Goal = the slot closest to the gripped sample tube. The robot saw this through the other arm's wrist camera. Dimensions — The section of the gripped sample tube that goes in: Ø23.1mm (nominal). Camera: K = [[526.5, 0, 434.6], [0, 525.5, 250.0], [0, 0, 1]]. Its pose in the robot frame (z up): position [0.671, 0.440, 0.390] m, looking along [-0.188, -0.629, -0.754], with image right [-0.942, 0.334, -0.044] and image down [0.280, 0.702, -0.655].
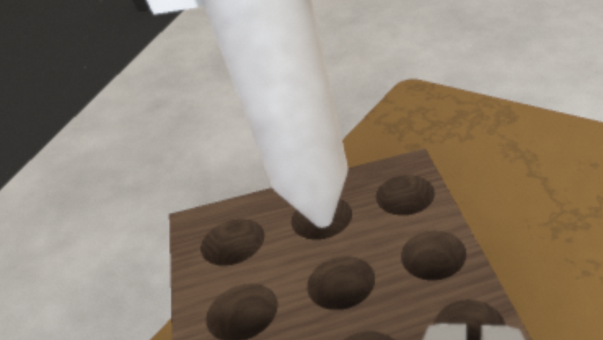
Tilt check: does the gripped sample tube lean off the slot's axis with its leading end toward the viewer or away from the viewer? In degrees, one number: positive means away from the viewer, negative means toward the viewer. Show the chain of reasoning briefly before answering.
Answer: Leading end at (323,220)
50 mm back along its center line: (283,85)
If it were straight, that would be at (283,84)
The difference has a component of 0.7 px toward the viewer
At about 2.06 px/mm, that's 0.7 / 2.06 = 0.3 mm
Its top leans asin(0.3 / 50) = 0° that way
Final answer: 0

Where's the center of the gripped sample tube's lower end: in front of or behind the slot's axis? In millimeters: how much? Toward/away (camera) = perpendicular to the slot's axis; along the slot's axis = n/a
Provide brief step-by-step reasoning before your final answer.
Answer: Leading end at (323,220), slot at (341,282)
Gap along the axis ≈ 34.2 mm
Pushed straight in, it lands at (341,284)
Its miss has a component of 2.3 px toward the viewer
Scale that way ≈ 2.05 px/mm
Offset = 2.3 / 2.05 = 1.1 mm
Final answer: 1.1 mm in front

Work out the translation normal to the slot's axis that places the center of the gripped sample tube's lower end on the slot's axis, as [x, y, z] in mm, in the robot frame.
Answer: [0.0, -1.1, 0.0]

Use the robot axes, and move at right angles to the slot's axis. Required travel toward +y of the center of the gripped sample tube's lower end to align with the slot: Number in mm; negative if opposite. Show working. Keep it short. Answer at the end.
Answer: Move to the right ≈ 0.0 mm, along [-1.00, 0.00, 0.00]
Move away from the viewer ≈ 1.1 mm, along [0.00, -1.00, 0.00]
y: 0.0 × 0.0 + 1.1 × -1.0 = -1.1 mm
Final answer: -1.1

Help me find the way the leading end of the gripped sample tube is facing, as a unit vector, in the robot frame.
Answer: [0.00, -0.01, -1.00]

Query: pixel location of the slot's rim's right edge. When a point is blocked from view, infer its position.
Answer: (374,272)

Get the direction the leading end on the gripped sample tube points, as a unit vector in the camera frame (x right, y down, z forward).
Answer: [0.04, 0.65, 0.76]

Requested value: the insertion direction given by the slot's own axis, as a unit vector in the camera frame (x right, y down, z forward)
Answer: [0.04, 0.66, 0.75]
